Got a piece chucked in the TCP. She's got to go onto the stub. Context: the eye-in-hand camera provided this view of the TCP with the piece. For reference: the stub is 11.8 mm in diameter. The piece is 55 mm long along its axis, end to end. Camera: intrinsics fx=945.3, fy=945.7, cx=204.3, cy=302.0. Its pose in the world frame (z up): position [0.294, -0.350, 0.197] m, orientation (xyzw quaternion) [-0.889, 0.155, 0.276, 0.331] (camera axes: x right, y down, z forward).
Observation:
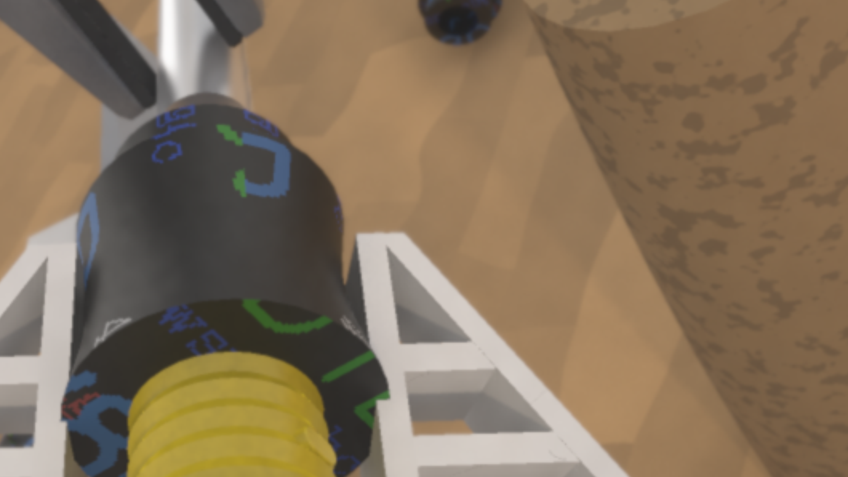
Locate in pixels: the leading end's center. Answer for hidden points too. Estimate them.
[206, 189]

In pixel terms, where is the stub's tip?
[206, 136]

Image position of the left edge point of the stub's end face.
[155, 139]

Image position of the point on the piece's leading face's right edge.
[304, 183]

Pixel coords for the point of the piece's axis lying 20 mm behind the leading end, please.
[217, 323]

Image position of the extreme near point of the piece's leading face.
[201, 102]

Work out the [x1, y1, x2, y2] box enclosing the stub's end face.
[155, 92, 256, 178]

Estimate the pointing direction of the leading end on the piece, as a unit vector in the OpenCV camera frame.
[-0.05, -0.67, 0.74]

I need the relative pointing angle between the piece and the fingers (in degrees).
21°

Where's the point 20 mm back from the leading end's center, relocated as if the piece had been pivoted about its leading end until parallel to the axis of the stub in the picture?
[212, 324]

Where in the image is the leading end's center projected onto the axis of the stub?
[210, 218]

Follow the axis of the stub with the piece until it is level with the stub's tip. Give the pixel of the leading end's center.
[202, 109]

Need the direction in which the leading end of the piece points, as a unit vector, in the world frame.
[-0.02, 0.99, -0.10]

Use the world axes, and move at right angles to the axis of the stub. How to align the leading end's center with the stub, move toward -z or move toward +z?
-z

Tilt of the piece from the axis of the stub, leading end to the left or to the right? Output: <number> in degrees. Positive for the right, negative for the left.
-1

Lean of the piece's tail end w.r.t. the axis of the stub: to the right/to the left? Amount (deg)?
right, 1°

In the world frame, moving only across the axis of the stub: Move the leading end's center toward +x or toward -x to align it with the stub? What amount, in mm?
-x, 1.9 mm

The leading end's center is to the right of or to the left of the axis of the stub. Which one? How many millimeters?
left, 0.3 mm

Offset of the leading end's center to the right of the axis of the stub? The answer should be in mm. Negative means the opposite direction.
-0.3

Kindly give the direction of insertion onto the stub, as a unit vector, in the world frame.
[0.00, 0.99, -0.11]

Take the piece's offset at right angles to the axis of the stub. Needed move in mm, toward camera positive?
-3.7 mm
